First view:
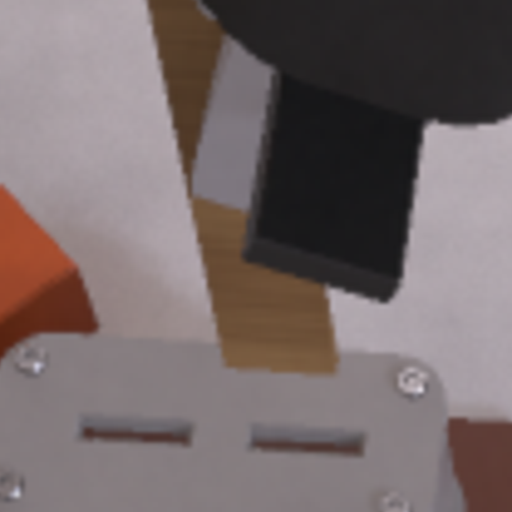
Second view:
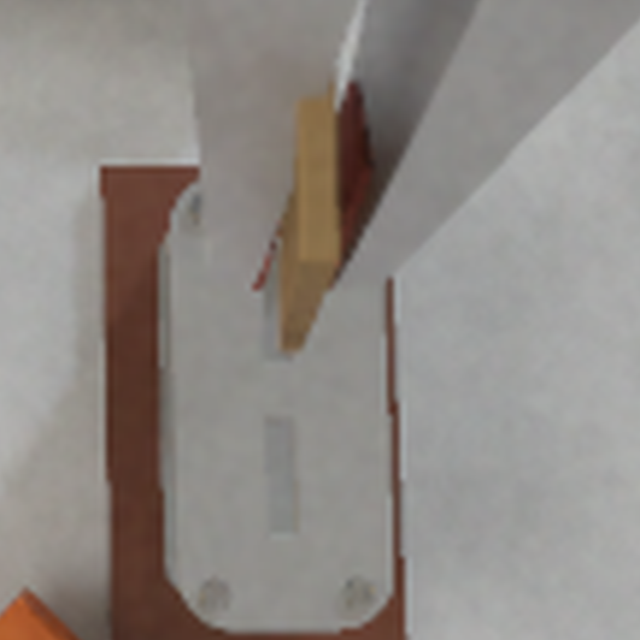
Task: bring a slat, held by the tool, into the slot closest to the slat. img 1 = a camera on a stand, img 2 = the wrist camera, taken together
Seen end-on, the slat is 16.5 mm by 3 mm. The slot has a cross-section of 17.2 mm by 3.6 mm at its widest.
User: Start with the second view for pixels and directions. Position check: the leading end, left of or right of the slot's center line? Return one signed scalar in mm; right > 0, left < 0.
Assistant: -1
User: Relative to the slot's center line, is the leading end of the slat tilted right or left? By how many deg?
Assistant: 7° right
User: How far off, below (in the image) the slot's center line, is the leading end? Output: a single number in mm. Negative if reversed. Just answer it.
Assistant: +1
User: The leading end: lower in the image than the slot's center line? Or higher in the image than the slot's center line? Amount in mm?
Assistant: 1 mm lower
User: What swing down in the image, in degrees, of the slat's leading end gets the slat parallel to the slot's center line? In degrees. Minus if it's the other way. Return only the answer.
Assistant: 0
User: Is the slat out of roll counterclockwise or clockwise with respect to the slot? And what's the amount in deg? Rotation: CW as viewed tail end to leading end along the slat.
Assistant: 1° clockwise
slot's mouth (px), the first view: [305, 440]
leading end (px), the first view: [282, 365]
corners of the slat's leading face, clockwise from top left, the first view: [228, 353], [339, 361], [336, 377], [224, 369]
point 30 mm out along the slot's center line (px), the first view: [278, 337]
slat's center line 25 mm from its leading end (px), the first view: [261, 254]
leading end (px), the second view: [289, 293]
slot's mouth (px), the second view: [276, 304]
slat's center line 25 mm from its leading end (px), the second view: [295, 266]
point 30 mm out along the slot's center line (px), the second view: [309, 275]
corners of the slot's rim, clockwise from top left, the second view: [263, 249], [286, 249], [289, 360], [266, 360]
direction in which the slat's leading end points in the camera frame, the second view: [0.16, 0.07, 0.98]
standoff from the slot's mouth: 20 mm
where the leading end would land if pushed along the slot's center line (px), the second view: [269, 311]
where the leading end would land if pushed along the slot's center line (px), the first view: [299, 433]
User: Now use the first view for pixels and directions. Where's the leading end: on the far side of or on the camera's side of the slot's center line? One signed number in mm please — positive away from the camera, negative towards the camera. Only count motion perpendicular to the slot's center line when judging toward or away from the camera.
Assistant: +1
